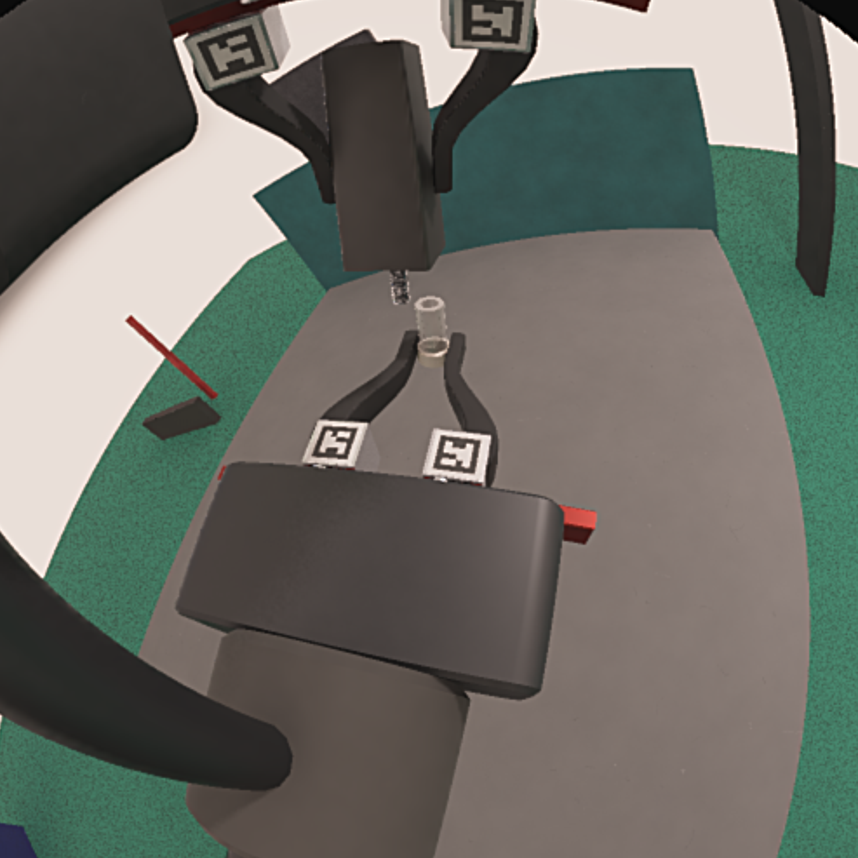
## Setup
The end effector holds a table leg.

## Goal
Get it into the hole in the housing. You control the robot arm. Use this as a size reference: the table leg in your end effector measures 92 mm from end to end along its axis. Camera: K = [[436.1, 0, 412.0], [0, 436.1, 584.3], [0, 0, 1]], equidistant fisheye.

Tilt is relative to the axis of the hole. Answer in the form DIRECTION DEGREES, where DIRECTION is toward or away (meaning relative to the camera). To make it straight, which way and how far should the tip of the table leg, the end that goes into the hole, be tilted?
away 4
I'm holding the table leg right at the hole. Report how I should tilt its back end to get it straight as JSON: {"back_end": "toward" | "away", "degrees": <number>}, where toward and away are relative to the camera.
{"back_end": "toward", "degrees": 4}
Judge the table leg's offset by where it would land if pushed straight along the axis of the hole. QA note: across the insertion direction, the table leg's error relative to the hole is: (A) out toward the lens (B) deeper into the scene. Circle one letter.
B
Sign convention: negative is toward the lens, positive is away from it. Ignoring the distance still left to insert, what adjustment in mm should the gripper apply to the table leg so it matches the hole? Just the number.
-3.6
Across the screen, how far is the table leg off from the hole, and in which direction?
9.5 mm to the left
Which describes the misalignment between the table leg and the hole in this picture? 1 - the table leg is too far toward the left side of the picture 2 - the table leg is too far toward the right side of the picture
1
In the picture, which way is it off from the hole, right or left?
left
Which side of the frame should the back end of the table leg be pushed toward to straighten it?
Left
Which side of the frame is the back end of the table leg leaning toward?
Right
